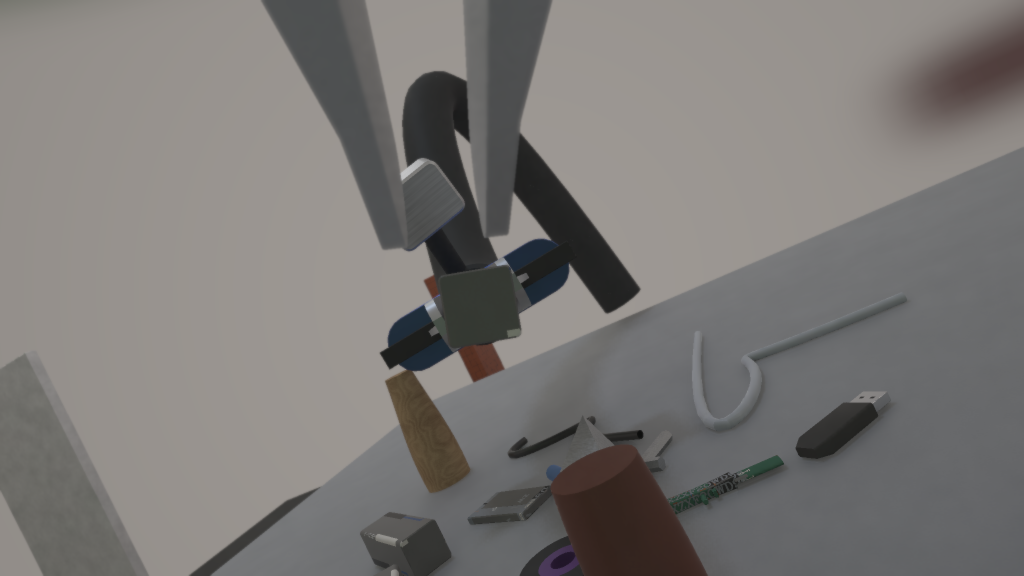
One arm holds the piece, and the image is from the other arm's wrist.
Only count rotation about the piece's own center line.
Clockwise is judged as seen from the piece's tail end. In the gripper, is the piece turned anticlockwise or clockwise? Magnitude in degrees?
21° anticlockwise
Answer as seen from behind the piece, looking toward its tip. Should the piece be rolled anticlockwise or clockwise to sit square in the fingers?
clockwise
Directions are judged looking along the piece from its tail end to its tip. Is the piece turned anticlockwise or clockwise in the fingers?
anticlockwise
